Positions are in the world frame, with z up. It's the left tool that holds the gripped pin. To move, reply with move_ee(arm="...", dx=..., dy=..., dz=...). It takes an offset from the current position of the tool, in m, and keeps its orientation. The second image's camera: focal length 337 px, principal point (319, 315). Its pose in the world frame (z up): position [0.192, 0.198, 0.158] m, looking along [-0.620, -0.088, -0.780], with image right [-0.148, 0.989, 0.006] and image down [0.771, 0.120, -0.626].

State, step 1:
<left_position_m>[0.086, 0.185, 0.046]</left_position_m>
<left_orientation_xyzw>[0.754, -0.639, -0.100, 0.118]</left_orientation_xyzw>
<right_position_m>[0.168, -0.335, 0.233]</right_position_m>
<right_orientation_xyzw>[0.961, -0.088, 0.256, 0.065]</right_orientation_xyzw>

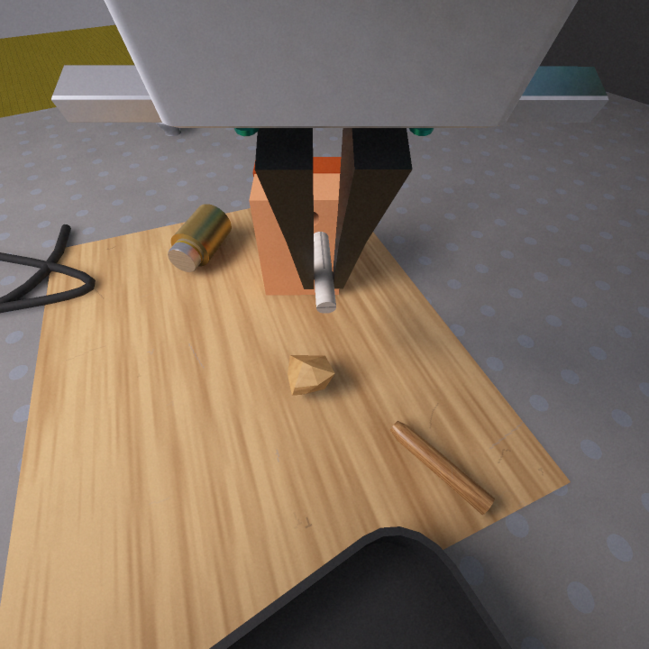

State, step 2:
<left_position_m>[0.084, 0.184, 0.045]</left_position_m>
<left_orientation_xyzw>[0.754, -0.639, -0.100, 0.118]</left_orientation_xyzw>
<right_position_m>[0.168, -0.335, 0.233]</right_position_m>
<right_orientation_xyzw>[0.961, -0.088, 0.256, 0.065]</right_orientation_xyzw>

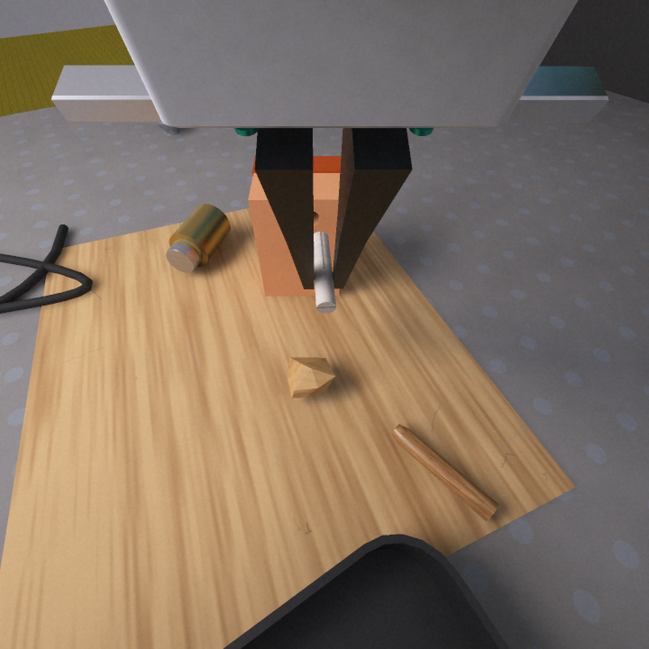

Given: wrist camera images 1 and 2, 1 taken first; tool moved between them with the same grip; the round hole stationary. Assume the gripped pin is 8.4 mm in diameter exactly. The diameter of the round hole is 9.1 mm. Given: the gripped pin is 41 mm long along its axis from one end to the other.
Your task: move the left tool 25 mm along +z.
move_ee(arm="left", dx=0.000, dy=0.000, dz=0.025)
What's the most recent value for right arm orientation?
[0.961, -0.088, 0.256, 0.065]
